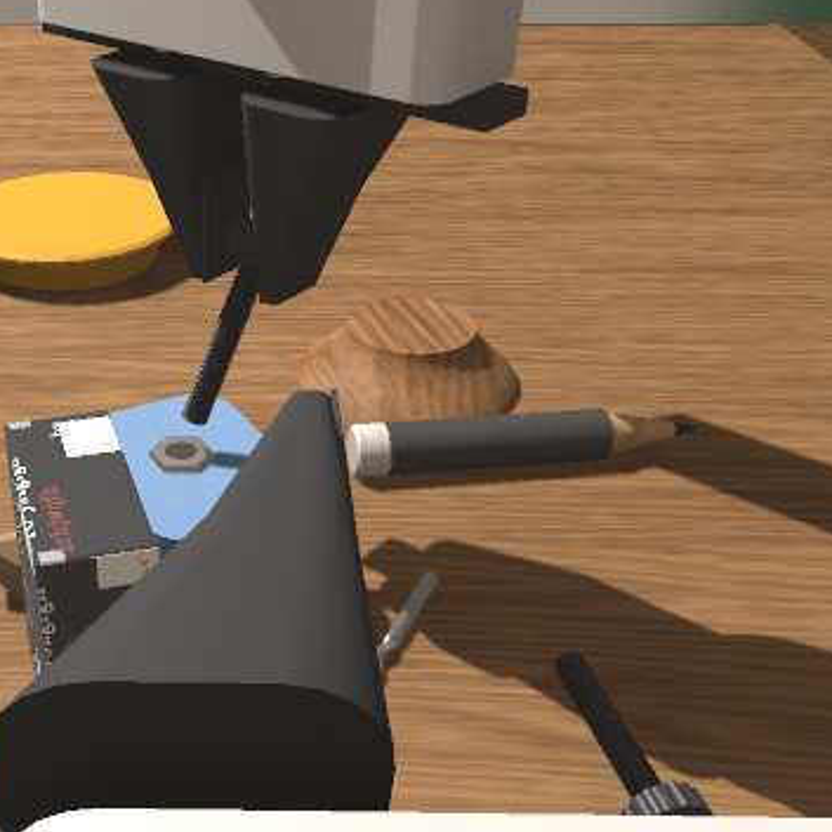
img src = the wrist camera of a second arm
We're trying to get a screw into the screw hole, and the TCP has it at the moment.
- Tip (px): (194, 418)
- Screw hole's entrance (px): (181, 450)
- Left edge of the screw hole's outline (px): (165, 450)
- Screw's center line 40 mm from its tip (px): (244, 290)
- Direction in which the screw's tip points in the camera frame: [-0.33, 0.83, 0.45]
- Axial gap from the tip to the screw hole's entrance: 8.9 mm
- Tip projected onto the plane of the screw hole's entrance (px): (194, 445)
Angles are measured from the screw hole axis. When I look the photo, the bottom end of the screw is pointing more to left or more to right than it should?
left
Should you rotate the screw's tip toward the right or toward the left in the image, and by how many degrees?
Toward the right, 20°
